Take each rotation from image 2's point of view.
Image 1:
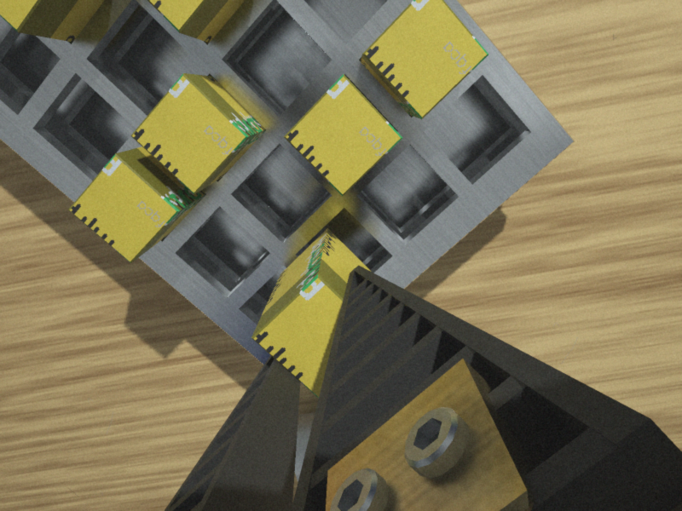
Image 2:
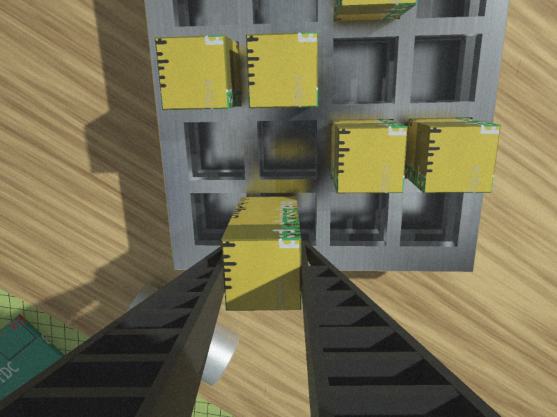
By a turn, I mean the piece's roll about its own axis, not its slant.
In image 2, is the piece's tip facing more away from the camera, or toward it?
away
